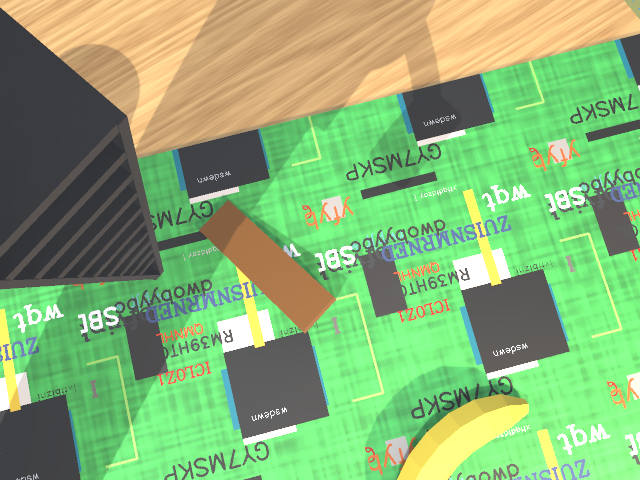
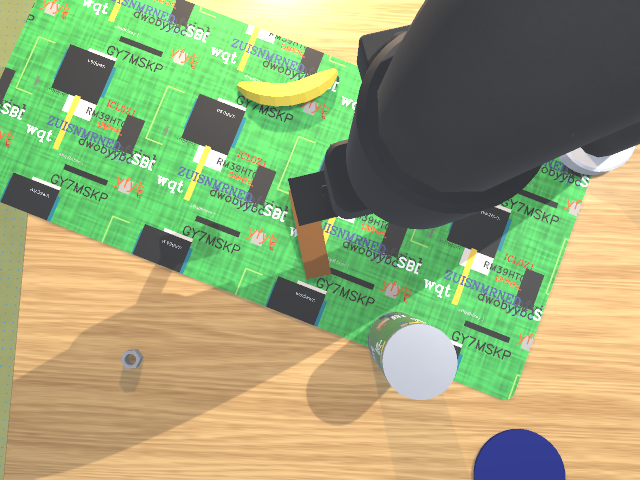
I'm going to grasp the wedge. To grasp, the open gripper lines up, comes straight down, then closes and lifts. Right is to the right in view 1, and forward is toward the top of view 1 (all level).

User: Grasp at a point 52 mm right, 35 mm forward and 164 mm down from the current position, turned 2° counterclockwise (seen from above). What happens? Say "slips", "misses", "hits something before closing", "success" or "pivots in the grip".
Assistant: success
